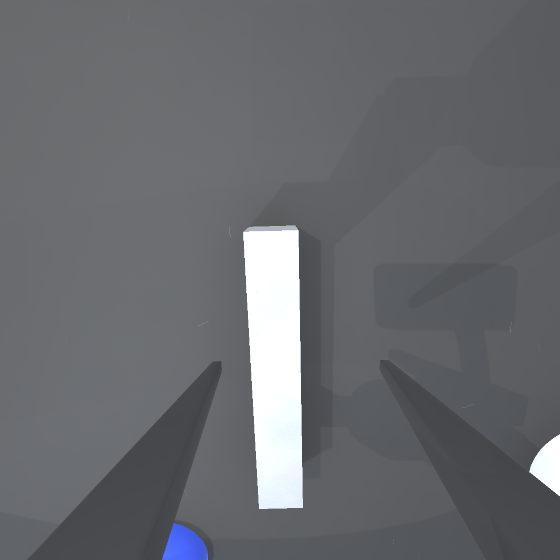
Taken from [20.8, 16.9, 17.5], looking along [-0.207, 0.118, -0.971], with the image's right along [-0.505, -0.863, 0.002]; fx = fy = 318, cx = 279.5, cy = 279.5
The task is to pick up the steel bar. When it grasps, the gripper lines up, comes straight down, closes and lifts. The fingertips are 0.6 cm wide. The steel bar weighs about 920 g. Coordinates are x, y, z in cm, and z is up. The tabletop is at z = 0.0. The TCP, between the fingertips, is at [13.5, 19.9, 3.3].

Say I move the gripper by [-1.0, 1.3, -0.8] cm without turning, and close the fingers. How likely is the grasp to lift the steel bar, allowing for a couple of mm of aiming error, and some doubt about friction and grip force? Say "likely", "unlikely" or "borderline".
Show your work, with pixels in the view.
Open fingertips: [213, 385] and [361, 384]
Their height above the table: 2.5 cm
Way in: clear.
The fingers overlap it by 0.5 cm from their tips.
Width at the pads: 2.5 cm
Once gripped, the pads press on it head-on.
Weight: about 920 g
Center of mass: [276, 370], 0.3 cm horizontally from the middle of where it's gripped
The pads can hold that.
Answer: likely
